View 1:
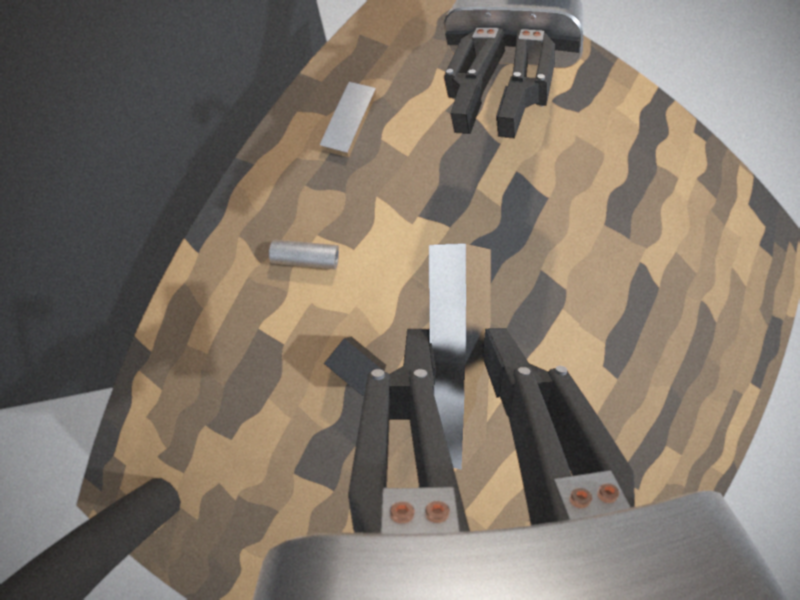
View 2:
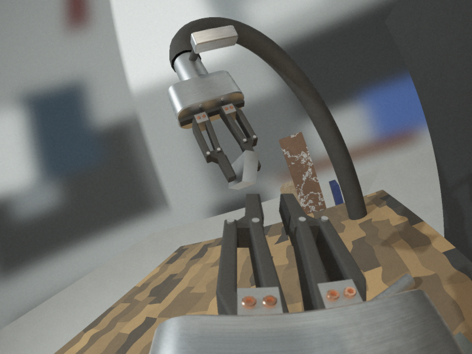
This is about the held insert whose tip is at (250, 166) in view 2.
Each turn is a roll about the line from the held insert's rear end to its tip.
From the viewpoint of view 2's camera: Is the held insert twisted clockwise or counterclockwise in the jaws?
clockwise
